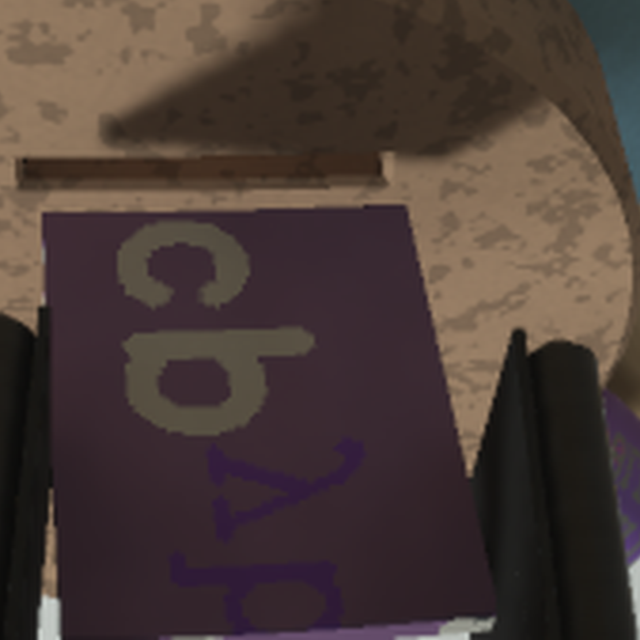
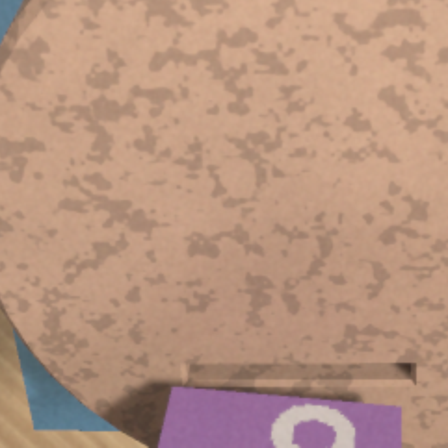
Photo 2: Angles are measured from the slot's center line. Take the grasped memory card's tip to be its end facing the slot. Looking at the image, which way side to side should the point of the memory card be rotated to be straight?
Left
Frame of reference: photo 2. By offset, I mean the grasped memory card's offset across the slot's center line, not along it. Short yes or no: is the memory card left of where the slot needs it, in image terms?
Yes
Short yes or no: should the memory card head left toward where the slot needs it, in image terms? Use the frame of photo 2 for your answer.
No
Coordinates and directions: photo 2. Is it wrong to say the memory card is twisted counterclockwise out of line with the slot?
Yes
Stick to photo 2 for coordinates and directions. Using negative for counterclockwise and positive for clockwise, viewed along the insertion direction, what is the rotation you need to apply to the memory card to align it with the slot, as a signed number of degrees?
-3.2°
